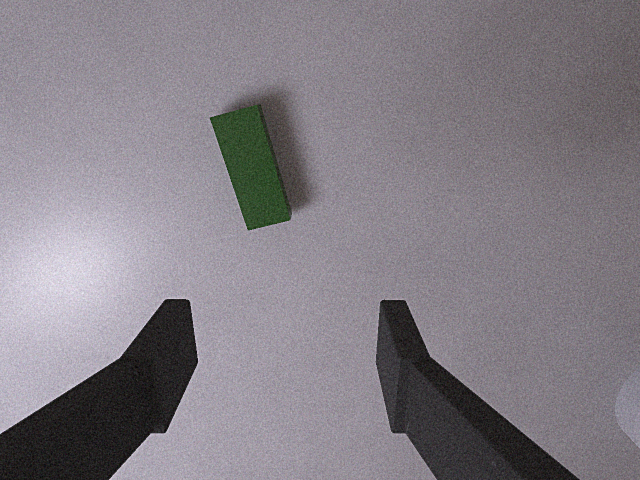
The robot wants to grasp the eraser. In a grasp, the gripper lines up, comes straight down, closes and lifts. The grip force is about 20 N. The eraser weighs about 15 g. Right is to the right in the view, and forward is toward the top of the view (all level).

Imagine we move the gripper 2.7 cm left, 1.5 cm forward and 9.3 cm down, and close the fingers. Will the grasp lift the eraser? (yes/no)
yes

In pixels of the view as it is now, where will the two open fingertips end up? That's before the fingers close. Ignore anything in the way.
[195, 211] and [305, 211]

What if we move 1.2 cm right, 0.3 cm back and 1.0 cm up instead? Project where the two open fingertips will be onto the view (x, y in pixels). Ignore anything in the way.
[224, 360] and [420, 360]

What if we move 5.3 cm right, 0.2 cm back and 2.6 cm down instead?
[349, 298] and [500, 298]

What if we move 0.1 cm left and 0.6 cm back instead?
[193, 348] and [373, 349]

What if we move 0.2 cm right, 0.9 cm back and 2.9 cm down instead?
[223, 309] and [369, 309]
